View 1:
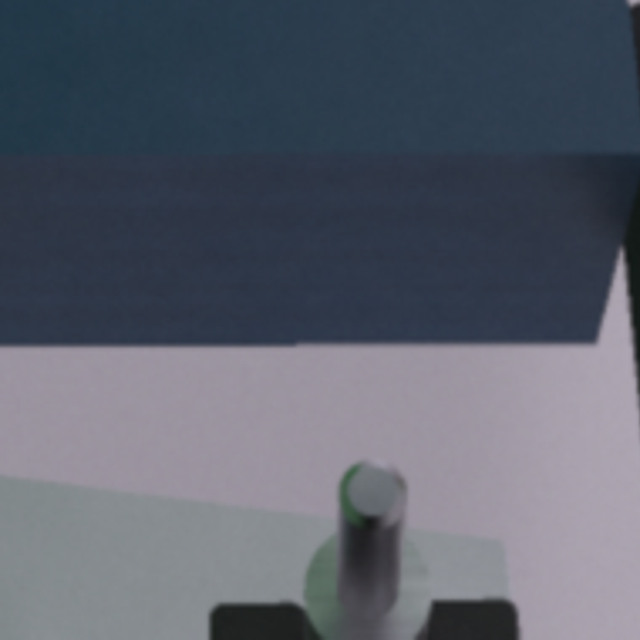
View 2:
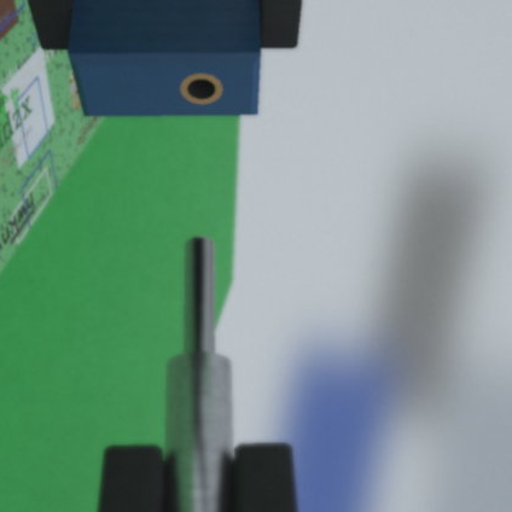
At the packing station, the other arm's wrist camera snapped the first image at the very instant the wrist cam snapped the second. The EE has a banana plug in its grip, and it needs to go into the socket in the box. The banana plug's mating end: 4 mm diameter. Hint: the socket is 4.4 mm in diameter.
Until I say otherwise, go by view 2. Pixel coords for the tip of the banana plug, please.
(199, 241)
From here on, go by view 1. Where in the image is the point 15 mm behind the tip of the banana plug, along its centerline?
(368, 574)
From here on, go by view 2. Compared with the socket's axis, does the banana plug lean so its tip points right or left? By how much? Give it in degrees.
0.0 deg
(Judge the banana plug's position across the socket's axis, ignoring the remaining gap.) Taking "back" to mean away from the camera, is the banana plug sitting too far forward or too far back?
too far forward
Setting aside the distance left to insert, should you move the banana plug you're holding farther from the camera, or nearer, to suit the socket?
Farther
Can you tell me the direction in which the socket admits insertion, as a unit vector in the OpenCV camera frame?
[-0.02, -0.90, 0.44]
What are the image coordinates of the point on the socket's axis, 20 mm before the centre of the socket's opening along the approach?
(201, 195)
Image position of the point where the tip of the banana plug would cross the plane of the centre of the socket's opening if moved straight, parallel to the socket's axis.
(199, 79)
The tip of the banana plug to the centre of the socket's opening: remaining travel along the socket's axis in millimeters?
28.9 mm
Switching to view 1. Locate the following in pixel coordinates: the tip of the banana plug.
(373, 490)
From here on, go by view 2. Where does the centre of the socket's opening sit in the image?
(201, 89)
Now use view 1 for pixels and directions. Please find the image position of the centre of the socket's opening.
(388, 230)
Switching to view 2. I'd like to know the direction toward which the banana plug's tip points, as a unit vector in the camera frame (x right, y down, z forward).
[-0.02, -0.90, 0.44]
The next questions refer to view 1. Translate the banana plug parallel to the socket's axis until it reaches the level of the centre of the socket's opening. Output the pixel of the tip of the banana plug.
(385, 270)
